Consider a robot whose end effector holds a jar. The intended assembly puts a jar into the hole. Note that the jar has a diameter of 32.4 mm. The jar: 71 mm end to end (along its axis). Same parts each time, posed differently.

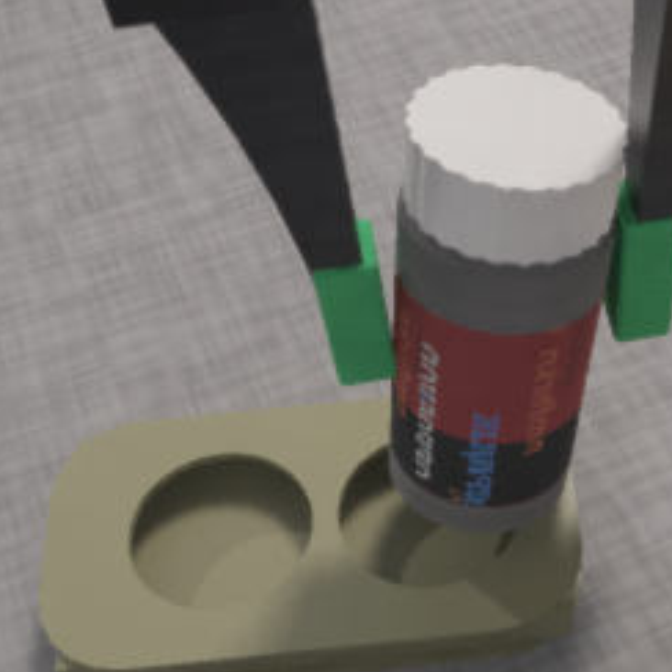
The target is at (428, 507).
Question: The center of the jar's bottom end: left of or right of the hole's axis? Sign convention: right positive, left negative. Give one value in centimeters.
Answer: 1.0
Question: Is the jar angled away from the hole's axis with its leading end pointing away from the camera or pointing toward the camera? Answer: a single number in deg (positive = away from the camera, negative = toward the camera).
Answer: -7
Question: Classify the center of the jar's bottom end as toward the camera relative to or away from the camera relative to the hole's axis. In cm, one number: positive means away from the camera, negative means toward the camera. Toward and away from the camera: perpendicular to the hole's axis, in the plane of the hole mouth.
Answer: 0.4

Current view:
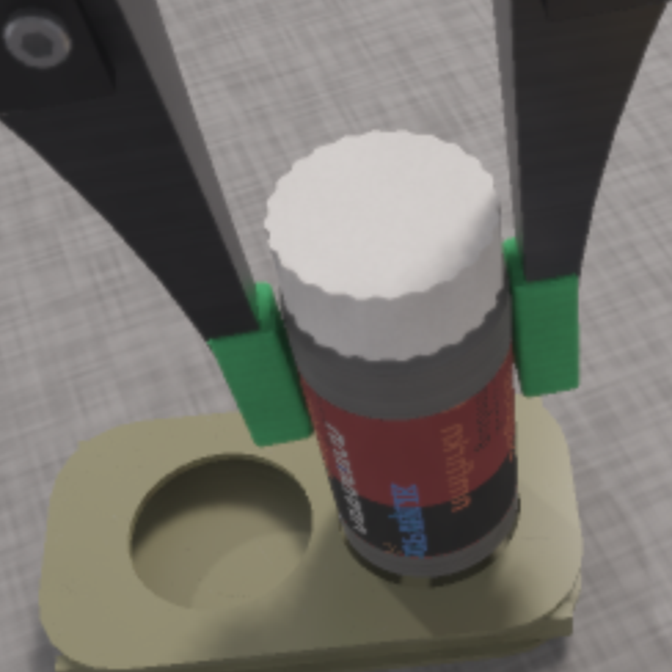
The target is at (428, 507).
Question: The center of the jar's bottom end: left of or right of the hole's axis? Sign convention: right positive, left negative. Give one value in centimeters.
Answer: 0.0
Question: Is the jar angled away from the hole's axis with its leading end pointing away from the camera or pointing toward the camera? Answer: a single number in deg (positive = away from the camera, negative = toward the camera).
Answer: 0
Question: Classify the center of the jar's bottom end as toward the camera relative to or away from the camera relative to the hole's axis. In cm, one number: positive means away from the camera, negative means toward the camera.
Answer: 0.0

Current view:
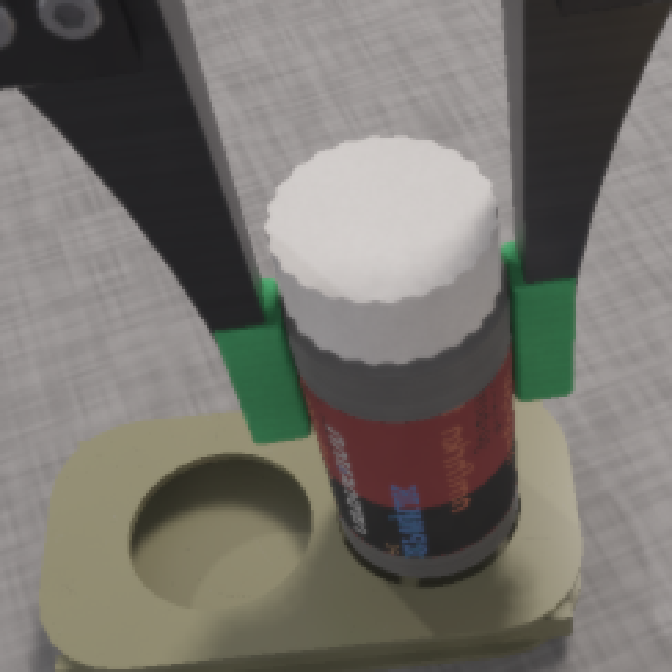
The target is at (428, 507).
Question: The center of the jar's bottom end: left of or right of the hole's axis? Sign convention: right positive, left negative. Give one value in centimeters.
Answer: 0.0
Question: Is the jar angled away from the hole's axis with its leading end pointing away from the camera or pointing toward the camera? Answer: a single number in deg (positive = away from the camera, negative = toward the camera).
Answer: 0
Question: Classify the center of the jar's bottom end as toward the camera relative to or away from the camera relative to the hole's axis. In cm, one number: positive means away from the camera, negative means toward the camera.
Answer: 0.0

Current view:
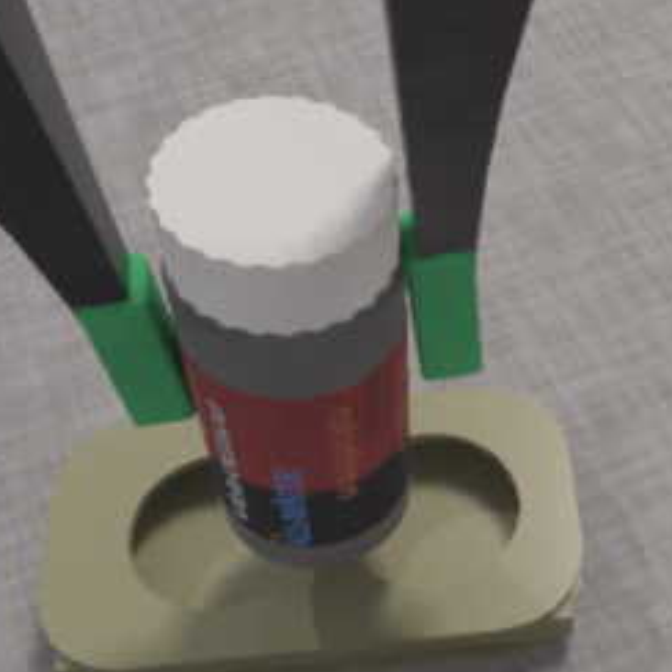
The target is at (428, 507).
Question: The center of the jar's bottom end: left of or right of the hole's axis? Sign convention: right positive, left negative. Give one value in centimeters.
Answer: -1.9

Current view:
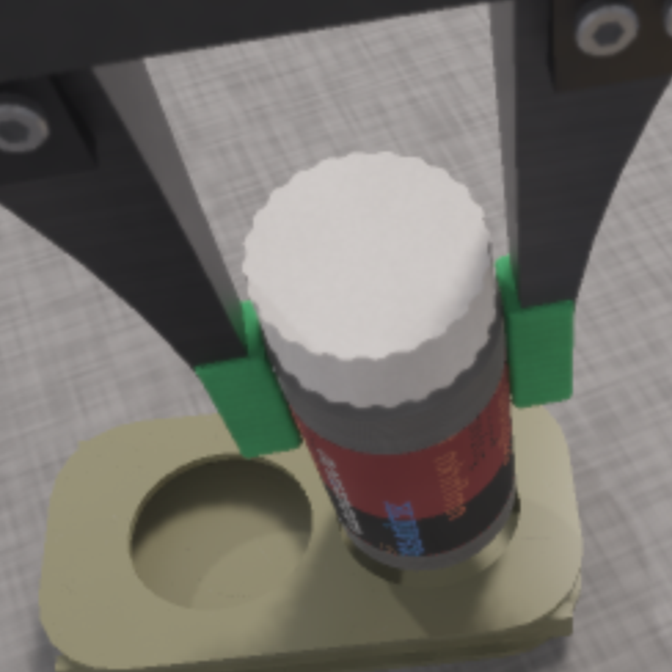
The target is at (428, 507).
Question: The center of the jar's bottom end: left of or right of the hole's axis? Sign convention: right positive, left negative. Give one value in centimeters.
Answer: 0.0
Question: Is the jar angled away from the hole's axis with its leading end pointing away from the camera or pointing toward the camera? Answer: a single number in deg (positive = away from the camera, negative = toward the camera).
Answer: 9
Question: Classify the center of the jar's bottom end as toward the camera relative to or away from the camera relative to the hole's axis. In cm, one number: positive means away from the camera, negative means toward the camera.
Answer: 0.0

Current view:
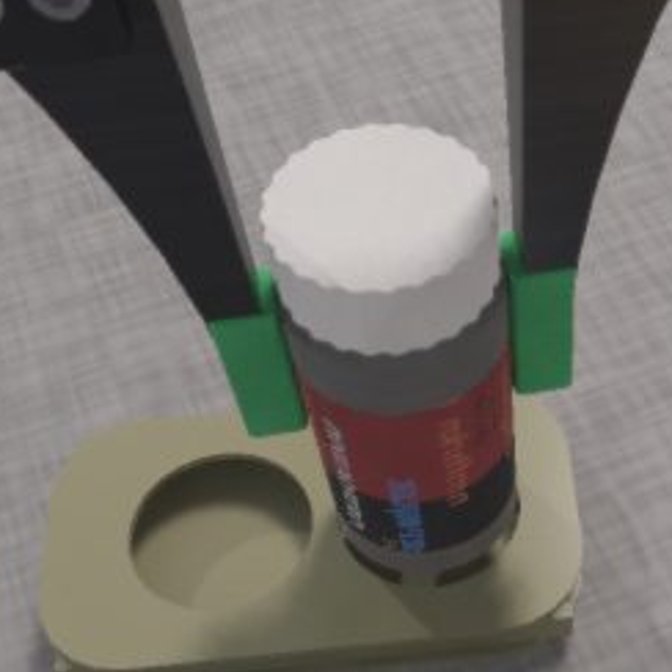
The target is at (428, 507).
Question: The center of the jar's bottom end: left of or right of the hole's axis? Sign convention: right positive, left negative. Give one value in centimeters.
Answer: 0.0
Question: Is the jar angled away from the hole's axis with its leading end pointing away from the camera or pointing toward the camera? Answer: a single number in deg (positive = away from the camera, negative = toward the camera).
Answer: 0
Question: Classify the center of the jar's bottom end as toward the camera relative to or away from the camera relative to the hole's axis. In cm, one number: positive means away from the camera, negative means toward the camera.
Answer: 0.0

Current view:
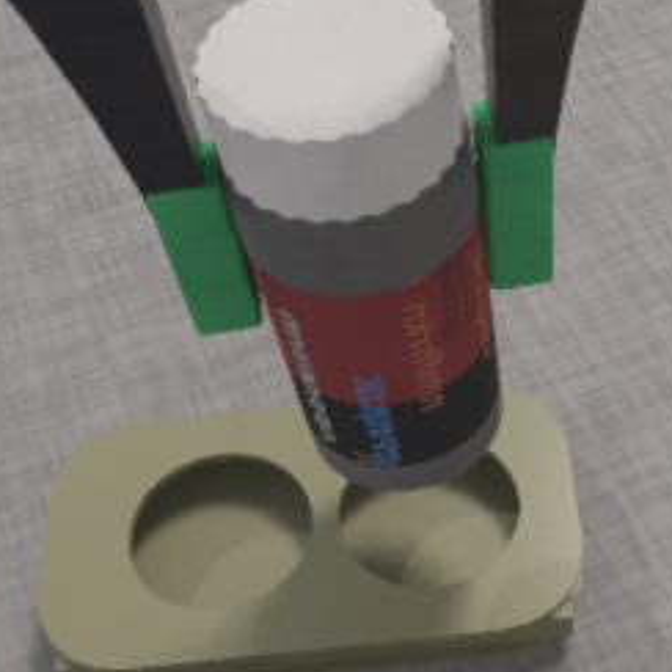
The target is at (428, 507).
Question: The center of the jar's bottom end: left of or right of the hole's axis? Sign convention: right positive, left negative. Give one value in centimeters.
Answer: -0.1
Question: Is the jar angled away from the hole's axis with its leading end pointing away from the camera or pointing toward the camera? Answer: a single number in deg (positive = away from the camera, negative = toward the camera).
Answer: -1
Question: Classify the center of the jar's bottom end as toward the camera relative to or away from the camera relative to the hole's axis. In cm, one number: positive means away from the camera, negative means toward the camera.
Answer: 0.4

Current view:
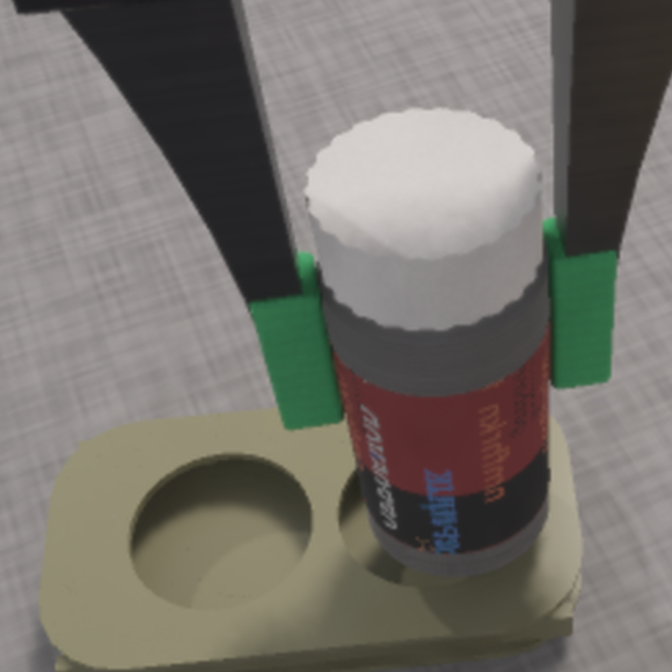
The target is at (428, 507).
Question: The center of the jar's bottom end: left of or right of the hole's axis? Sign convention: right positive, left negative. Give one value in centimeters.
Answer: 0.5
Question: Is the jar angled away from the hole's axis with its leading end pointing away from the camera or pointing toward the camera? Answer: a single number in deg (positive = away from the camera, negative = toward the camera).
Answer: -4
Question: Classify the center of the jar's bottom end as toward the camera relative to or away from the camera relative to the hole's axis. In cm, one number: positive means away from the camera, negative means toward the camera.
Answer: -0.4
